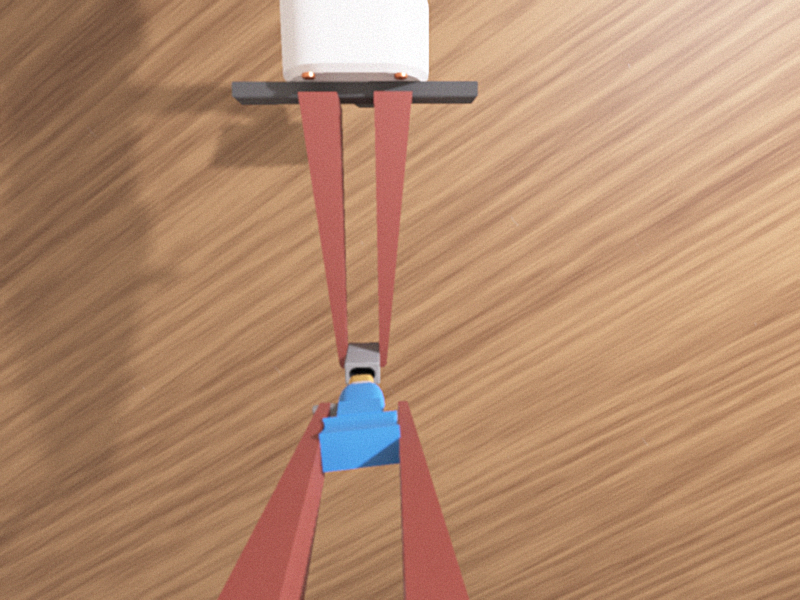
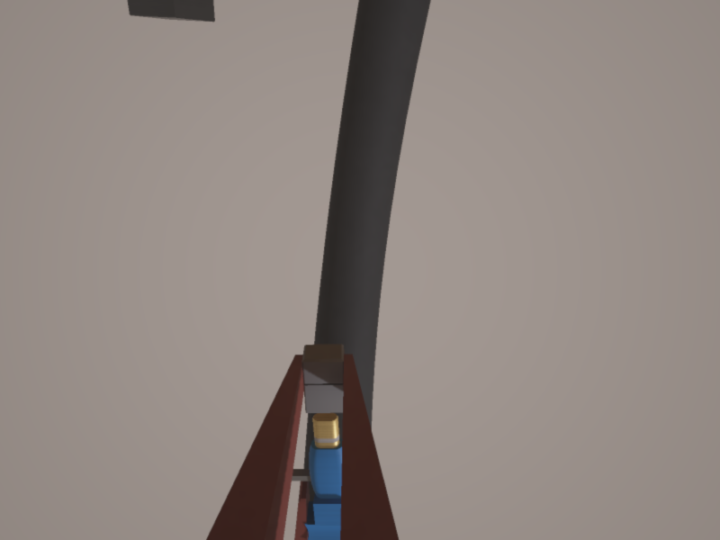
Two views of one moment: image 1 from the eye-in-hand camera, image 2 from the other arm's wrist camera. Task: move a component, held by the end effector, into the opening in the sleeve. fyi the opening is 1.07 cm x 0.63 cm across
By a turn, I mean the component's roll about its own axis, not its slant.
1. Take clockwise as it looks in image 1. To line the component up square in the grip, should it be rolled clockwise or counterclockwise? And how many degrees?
Clockwise, 4°

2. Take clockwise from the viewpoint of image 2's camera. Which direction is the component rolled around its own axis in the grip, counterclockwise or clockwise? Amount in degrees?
Clockwise, 4°

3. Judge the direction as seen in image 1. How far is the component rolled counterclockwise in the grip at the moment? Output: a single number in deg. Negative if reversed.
4

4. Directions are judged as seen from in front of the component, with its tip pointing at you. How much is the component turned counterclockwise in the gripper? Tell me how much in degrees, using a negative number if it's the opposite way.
-4
